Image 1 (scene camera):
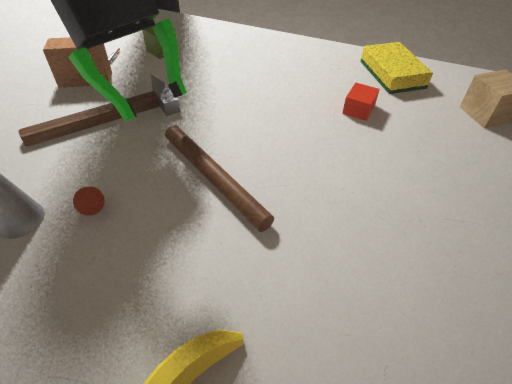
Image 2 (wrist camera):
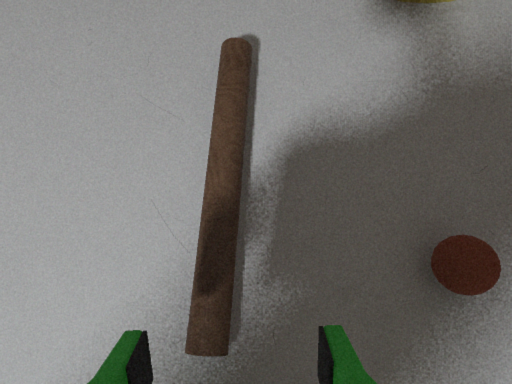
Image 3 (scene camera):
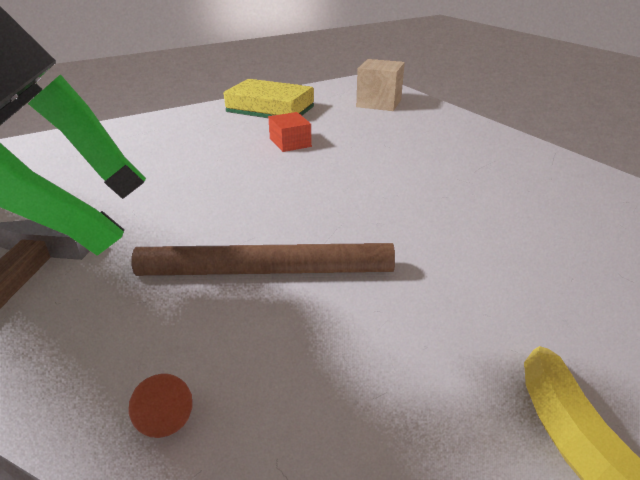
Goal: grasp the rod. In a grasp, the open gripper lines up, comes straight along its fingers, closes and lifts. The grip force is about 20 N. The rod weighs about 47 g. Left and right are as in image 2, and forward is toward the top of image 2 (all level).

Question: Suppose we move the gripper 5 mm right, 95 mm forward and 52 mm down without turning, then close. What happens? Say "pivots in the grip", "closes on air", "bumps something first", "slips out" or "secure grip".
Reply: secure grip

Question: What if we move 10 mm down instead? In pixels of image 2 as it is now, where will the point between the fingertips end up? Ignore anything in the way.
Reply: (236, 349)

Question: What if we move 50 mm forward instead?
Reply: (236, 222)
